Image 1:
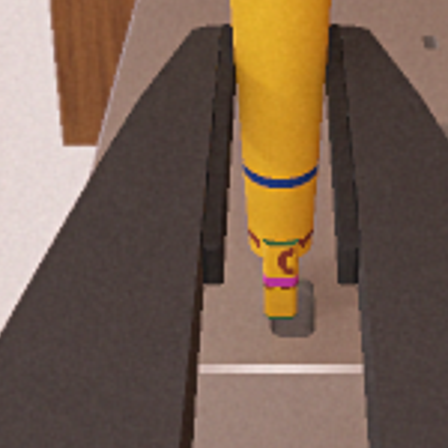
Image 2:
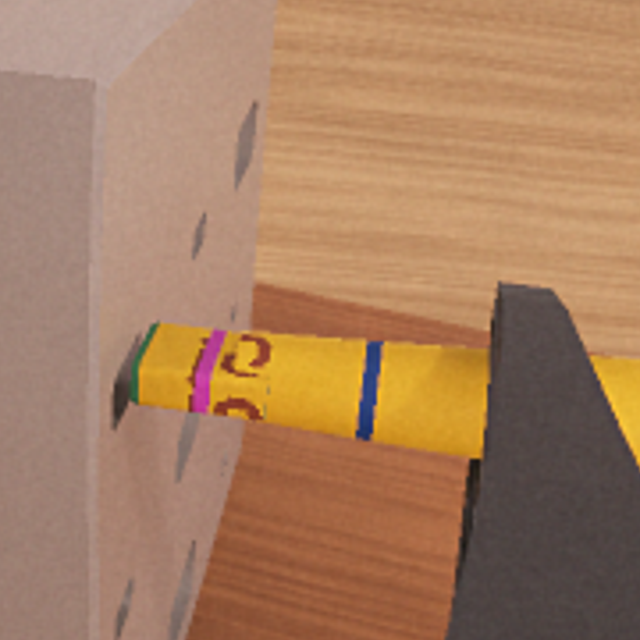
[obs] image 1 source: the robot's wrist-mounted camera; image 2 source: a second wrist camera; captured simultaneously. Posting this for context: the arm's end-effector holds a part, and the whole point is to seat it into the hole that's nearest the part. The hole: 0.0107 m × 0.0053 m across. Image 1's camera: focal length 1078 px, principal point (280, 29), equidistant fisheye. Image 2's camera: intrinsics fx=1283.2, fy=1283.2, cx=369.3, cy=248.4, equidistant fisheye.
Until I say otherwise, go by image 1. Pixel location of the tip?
(280, 294)
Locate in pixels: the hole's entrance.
(292, 307)
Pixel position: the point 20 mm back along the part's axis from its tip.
(280, 158)
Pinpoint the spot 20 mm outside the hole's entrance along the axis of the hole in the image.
(293, 172)
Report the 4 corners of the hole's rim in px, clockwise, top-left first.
(271, 278), (313, 278), (315, 337), (270, 337)
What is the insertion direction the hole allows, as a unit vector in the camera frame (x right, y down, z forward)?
[0.00, 0.89, 0.46]
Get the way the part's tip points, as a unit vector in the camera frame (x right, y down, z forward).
[0.00, 0.89, 0.46]
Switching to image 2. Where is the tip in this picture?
(142, 361)
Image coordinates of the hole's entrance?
(127, 380)
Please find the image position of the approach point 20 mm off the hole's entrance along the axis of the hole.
(359, 411)
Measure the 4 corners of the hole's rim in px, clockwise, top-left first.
(141, 326), (139, 379), (111, 438), (112, 382)
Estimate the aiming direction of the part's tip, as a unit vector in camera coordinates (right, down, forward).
[-0.99, -0.12, 0.02]
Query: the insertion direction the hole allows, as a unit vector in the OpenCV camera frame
[-0.99, -0.12, 0.02]
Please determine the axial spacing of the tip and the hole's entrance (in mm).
1.0
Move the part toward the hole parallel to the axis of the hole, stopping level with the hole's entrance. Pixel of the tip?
(130, 359)
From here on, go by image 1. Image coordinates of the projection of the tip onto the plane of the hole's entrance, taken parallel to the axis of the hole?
(280, 301)
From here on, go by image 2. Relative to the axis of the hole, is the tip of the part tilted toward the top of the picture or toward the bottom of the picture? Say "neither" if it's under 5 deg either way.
neither
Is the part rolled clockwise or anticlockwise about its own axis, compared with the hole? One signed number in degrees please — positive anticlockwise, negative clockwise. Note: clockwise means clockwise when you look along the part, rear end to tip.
0.0
